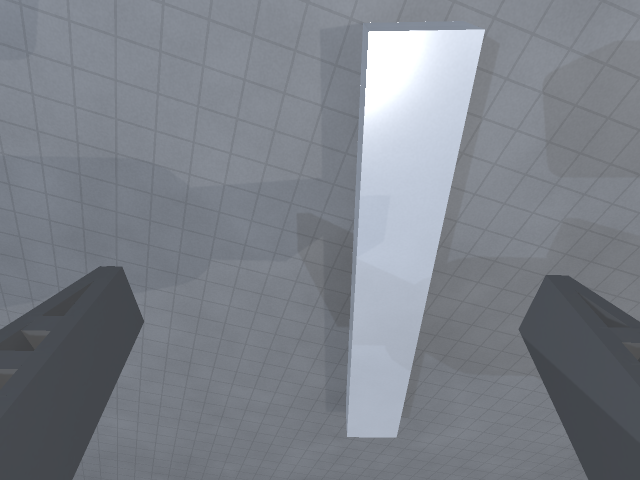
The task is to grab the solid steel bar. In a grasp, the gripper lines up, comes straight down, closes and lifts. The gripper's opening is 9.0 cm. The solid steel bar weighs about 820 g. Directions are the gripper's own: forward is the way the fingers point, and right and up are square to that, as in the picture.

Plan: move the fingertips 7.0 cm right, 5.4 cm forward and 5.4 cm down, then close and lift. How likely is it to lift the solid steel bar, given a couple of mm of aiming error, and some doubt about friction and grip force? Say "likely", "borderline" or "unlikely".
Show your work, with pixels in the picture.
Open fingertips: (383, 298) and (593, 302)
Their height above the table: 0.9 cm
Way in: a finger hits the solid steel bar at (376, 297).
Answer: unlikely

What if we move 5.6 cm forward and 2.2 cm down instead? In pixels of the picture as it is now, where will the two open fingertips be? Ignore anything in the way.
(211, 232) and (445, 236)

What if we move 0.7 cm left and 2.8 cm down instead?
(137, 368) and (468, 375)

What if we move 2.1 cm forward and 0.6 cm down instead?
(171, 256) and (489, 262)
